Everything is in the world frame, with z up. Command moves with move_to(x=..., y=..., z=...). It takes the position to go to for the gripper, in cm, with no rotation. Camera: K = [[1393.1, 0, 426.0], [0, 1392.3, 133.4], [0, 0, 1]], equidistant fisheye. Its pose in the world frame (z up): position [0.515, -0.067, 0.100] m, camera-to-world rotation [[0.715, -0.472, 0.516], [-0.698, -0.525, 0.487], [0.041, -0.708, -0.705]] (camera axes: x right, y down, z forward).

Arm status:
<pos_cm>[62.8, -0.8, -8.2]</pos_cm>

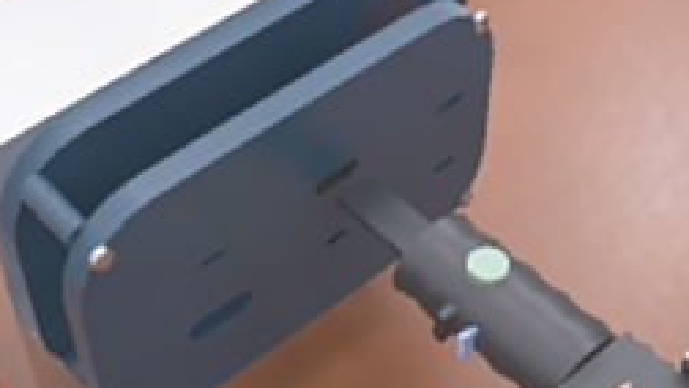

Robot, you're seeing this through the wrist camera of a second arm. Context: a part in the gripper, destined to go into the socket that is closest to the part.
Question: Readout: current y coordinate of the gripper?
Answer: -0.8 cm
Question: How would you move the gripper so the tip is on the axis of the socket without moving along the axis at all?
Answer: move_to(x=62.6, y=-0.8, z=-8.0)
